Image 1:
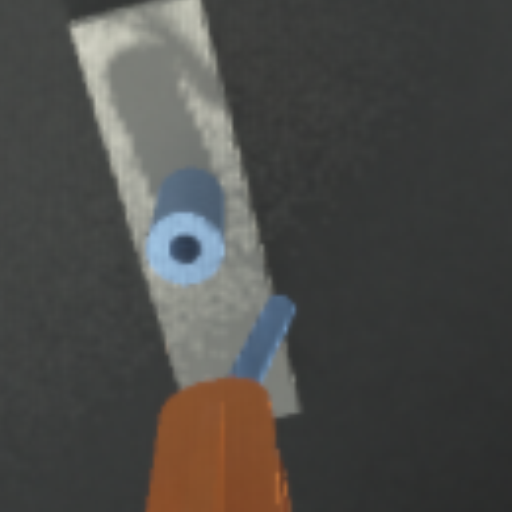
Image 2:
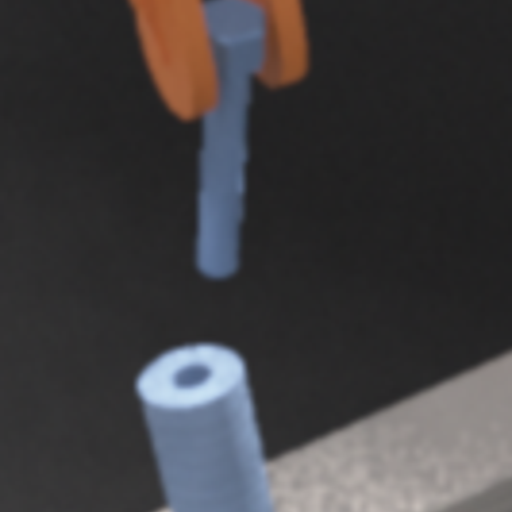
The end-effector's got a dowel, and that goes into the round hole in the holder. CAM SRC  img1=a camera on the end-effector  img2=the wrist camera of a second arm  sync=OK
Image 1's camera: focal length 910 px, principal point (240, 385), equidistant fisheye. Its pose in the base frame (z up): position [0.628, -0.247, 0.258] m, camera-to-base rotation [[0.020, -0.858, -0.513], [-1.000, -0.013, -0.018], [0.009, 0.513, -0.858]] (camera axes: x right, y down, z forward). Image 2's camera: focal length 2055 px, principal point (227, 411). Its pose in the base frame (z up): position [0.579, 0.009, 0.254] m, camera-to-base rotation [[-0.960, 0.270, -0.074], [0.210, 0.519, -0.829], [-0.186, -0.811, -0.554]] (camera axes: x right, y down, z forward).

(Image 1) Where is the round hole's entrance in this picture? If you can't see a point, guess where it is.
(185, 249)
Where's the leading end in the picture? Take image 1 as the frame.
(280, 307)
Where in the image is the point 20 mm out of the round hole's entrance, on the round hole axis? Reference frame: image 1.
(179, 292)
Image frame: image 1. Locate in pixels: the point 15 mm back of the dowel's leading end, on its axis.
(257, 353)
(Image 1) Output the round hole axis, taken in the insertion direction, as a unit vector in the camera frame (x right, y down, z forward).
[-0.01, -0.51, 0.86]
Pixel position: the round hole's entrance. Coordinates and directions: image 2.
(190, 376)
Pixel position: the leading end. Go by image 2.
(217, 263)
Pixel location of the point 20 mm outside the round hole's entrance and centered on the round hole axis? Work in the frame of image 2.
(162, 257)
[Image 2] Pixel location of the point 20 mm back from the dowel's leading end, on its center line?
(222, 165)
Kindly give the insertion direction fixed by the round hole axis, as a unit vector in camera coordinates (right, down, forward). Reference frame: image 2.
[0.19, 0.81, 0.55]
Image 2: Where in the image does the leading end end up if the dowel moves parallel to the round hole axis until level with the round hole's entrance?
(225, 298)
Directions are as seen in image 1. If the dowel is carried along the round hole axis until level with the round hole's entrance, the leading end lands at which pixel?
(278, 293)
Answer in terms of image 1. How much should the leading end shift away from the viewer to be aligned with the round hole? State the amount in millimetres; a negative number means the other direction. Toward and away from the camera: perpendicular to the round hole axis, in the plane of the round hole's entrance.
-9.6
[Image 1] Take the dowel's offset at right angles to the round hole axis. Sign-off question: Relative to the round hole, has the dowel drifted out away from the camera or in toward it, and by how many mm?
Out away from the camera, 9.6 mm
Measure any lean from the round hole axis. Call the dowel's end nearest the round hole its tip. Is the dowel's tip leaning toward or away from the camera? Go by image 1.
It's leaning toward the camera.
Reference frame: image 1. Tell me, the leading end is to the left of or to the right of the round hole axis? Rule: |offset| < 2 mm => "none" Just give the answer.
Right
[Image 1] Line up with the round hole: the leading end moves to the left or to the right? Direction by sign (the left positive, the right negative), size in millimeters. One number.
18.3
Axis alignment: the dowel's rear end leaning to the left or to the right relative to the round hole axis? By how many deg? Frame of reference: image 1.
18.2 deg left
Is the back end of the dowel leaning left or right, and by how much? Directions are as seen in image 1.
Left, 18.2°
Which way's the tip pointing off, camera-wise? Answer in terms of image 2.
Away from the camera.
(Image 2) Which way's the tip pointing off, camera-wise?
Away from the camera.
